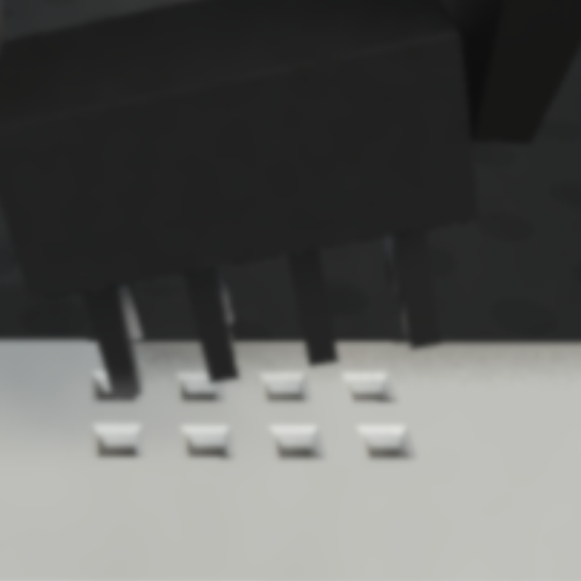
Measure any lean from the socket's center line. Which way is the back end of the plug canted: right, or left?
It's canted left.

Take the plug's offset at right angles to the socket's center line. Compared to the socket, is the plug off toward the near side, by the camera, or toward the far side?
Toward the near side, 4.7 mm.

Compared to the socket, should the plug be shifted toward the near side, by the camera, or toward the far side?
Toward the far side, 4.7 mm.

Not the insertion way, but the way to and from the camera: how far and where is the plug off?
4.7 mm too close to the camera

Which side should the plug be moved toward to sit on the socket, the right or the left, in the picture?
left

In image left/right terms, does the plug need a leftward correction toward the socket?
Yes

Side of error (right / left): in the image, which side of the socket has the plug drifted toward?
Right

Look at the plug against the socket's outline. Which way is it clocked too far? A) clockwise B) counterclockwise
A
